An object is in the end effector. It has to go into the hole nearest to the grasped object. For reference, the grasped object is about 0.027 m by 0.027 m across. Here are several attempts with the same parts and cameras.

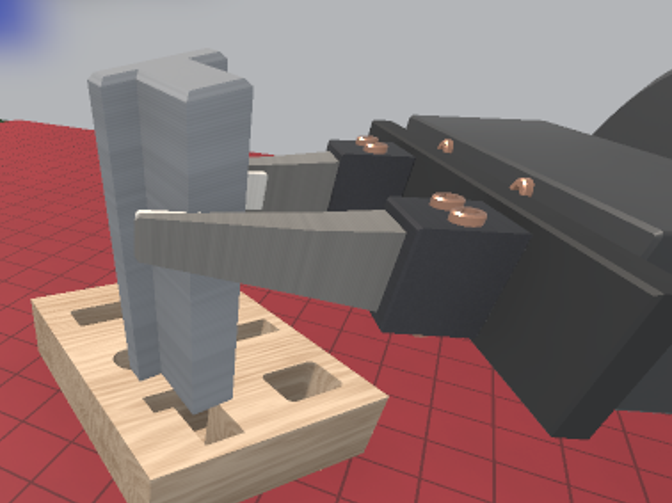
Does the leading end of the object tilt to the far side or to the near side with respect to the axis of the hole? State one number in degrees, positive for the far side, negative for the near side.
+8
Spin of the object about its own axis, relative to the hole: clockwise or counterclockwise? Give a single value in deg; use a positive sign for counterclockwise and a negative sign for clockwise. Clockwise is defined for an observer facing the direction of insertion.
-1

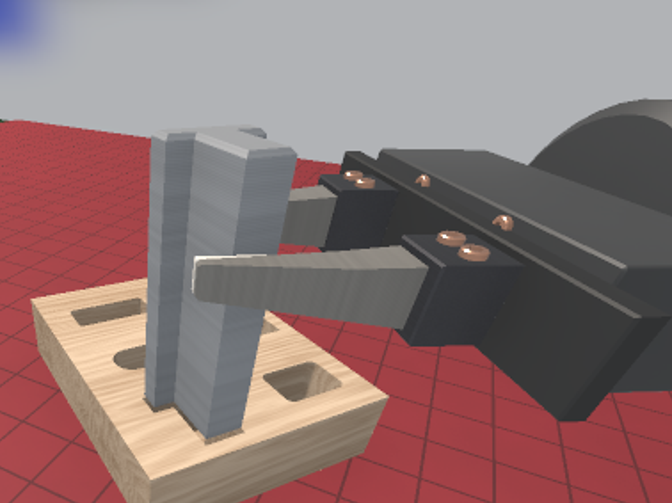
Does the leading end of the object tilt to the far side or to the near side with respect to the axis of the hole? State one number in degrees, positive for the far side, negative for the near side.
0
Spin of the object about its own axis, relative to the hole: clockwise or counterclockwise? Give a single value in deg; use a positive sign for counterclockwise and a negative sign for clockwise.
0

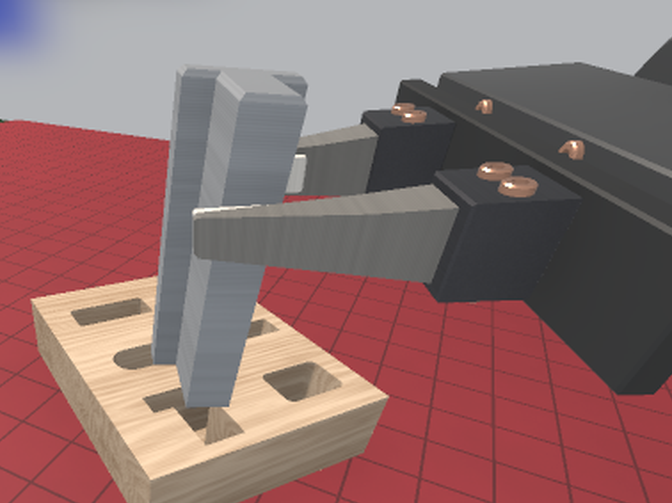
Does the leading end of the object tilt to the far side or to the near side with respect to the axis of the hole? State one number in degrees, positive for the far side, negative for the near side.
+4
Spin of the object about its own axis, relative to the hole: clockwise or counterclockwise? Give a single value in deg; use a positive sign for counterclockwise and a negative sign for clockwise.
-20

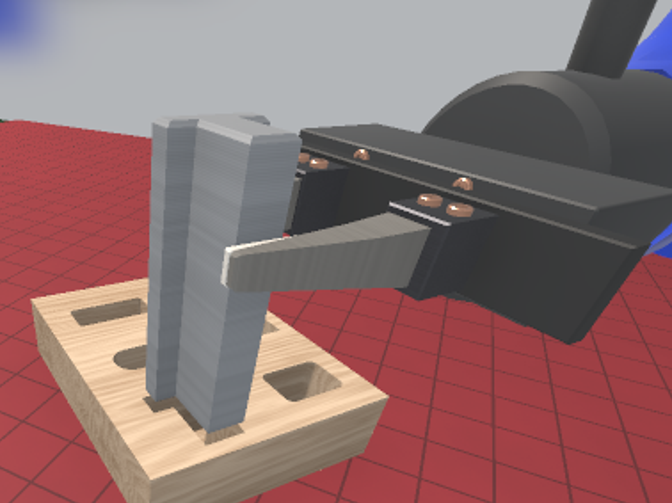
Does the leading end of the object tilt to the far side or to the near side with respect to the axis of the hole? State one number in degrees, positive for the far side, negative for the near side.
0
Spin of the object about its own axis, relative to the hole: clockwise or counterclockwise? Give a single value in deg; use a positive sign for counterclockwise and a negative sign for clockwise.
0

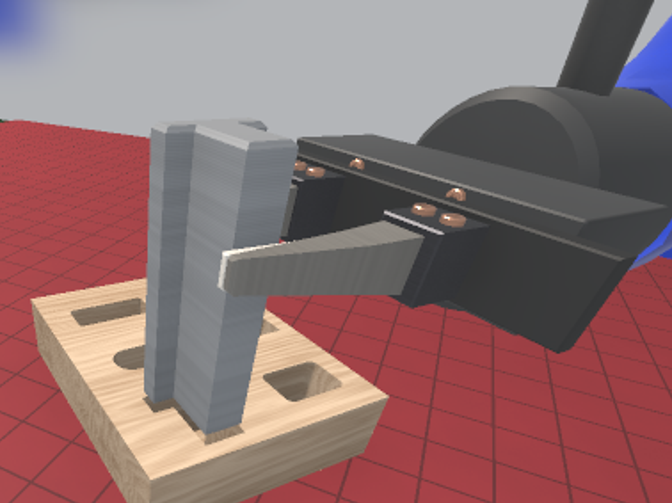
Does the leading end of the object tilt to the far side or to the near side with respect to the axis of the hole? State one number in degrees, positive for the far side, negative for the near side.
0
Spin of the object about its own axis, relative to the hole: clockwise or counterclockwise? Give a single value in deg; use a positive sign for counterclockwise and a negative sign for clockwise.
0

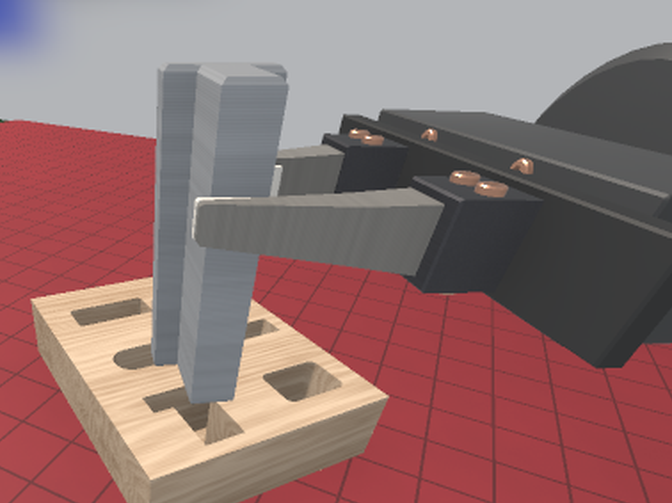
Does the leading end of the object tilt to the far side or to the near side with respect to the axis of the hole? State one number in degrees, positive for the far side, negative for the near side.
+1
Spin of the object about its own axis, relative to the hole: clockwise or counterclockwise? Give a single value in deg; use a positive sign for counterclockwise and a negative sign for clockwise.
-18

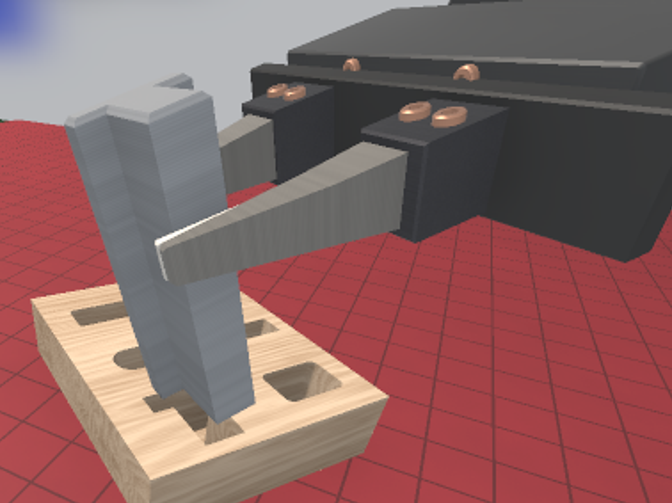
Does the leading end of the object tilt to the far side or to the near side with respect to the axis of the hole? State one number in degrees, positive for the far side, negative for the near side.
+7
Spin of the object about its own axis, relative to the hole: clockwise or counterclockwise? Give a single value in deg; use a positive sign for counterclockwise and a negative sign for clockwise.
-1

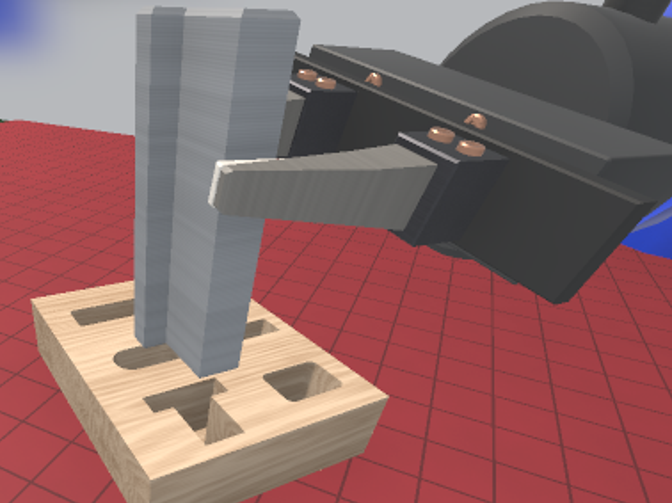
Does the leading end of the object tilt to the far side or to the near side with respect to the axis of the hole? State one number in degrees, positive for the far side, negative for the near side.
0
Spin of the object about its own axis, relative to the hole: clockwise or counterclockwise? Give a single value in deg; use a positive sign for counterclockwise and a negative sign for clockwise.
-1
